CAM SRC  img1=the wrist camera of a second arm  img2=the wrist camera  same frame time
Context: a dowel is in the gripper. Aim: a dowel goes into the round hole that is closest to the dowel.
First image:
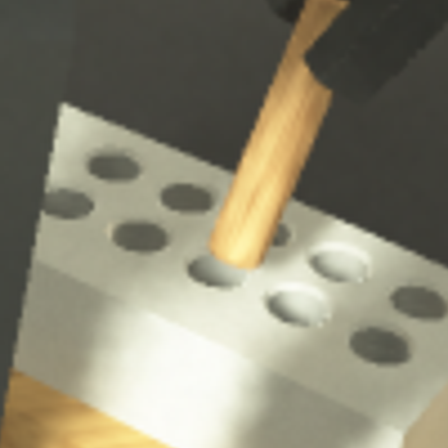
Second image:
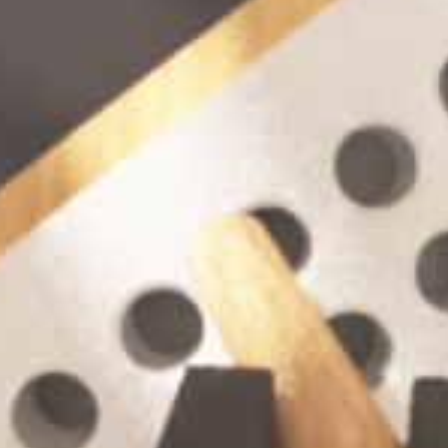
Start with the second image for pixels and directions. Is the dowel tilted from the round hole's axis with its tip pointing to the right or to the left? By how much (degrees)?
left, 14 degrees
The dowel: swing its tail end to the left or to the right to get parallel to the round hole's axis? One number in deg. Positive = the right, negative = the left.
-14
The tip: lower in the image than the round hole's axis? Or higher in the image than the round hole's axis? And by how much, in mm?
higher, 0.2 mm
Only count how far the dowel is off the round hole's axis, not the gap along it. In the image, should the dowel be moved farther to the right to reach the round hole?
Yes
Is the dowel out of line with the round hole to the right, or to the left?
left
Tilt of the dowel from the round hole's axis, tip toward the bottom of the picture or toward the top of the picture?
up
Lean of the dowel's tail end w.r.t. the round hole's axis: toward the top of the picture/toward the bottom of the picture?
down
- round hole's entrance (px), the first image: (218, 267)
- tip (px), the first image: (232, 260)
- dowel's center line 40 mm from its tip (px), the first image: (332, 17)
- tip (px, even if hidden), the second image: (226, 249)
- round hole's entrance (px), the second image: (270, 248)
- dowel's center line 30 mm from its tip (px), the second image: (311, 400)
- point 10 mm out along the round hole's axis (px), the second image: (273, 253)
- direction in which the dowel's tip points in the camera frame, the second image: [-0.30, -0.36, 0.88]
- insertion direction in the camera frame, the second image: [-0.07, 0.01, 1.00]
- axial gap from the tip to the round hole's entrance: 4.6 mm
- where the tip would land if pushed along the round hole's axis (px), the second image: (226, 247)
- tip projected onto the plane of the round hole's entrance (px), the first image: (228, 284)
